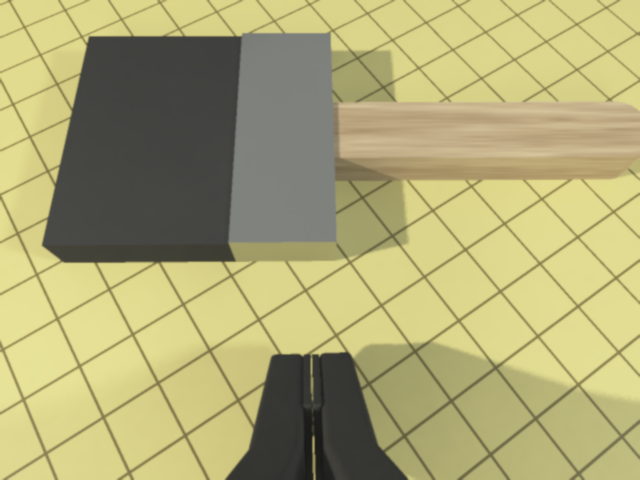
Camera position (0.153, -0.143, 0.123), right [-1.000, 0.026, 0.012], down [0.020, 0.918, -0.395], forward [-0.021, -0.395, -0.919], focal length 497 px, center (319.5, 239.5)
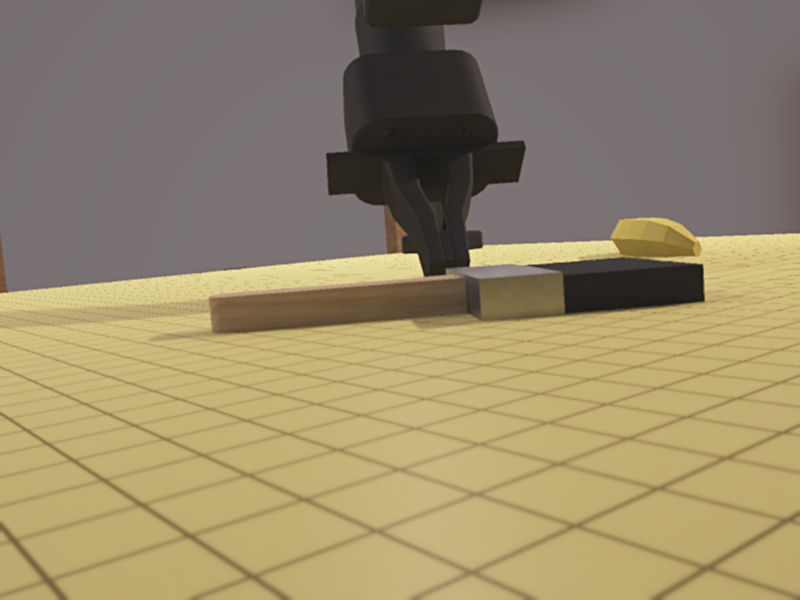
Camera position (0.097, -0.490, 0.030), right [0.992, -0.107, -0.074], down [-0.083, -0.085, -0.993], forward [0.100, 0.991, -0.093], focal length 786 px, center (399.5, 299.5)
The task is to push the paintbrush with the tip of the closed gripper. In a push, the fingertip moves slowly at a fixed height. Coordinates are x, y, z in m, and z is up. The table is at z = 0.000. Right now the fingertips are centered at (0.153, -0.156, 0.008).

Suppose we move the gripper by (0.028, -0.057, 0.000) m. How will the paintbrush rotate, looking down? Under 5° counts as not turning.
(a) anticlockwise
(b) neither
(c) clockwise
c

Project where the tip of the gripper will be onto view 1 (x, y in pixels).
(201, 172)
